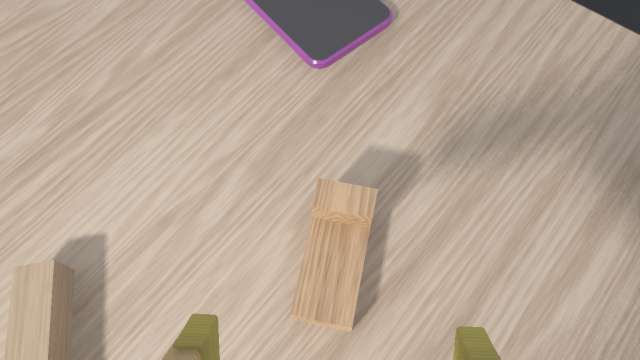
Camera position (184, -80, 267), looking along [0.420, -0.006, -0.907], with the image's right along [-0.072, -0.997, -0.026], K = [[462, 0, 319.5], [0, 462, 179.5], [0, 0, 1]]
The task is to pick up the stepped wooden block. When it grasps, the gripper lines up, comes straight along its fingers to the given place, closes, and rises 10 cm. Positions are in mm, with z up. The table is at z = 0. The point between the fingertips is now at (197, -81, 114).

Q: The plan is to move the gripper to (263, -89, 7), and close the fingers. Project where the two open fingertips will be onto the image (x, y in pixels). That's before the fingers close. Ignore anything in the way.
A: (275, 239) and (400, 244)

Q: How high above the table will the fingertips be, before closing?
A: 7 mm

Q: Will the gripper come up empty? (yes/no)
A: no
